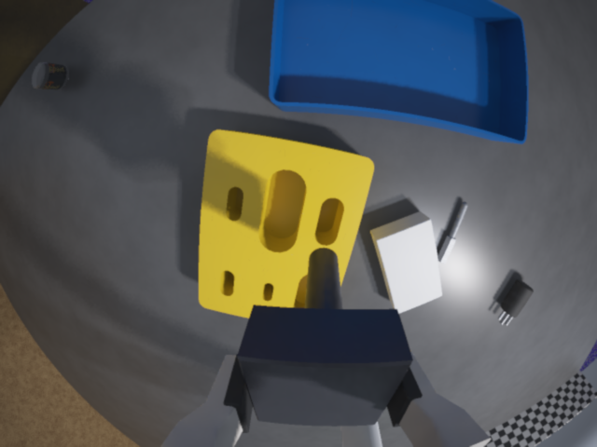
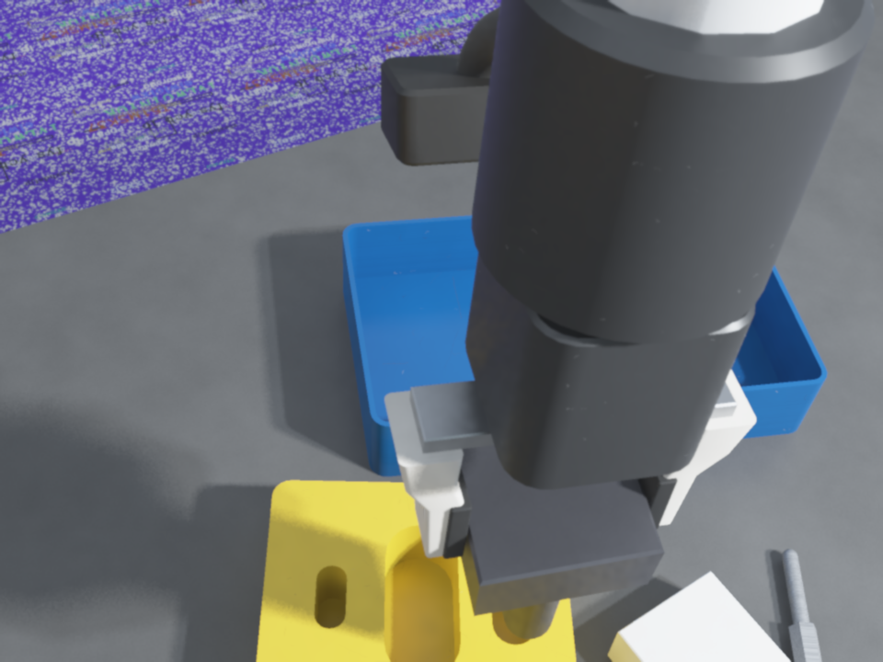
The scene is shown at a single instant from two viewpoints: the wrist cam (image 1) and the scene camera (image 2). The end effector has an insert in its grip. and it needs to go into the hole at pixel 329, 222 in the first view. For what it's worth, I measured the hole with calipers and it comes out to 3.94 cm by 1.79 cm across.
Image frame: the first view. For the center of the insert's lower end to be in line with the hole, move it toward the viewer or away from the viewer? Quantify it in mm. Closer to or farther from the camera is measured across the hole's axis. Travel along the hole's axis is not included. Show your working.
The first view: tip at (322, 273), hole at (329, 222)
The second view: tip at (520, 588), hole at (512, 599)
Let g be the gap along the axis, d the offset away from the first view's camera, and s the offset to the right in the first view
s ≈ -10.6 mm
In the first view it looks 29.8 mm out along the axis: 0.34 g + 0.94 d + 0.08 s = 29.8
In the second view it looks 4.5 mm out along the axis: 0.46 g - 0.69 d + 0.56 s = 4.5
Solving: g = 46.4 mm, d = 15.8 mm
Final answer: 15.8 mm toward
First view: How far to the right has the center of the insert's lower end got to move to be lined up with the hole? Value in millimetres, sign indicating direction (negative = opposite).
10.6
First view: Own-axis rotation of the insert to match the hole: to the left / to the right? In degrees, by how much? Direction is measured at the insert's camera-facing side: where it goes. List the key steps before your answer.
Across its tip, its midline runs from (310, 273) to (334, 273)
Matched to the hole, that would run from (310, 271) to (334, 275)
So it's rolled about 11° to the left
Final answer: 11° right
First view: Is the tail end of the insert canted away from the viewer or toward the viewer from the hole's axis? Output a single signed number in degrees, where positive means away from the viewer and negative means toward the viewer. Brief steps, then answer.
Tip at (322, 273)
50 mm back along its center line: (322, 334)
If it were straight, that would be at (328, 328)
The difference has a component of 6.2 px away from the viewer
At about 1.53 px/mm, that's 6.2 / 1.53 = 4.1 mm
Its tail end leans asin(4.1 / 50) = 5° that way, so its tip points toward the viewer
Final answer: 5
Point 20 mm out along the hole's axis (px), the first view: (331, 231)
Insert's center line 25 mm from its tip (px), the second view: (527, 561)
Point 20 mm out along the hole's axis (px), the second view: (518, 576)
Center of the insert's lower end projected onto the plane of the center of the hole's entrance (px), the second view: (505, 642)
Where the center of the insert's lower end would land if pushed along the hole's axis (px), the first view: (319, 243)
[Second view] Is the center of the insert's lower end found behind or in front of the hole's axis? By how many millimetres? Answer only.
18.9 mm in front
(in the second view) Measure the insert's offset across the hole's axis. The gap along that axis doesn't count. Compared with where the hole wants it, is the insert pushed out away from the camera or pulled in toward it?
Pulled in
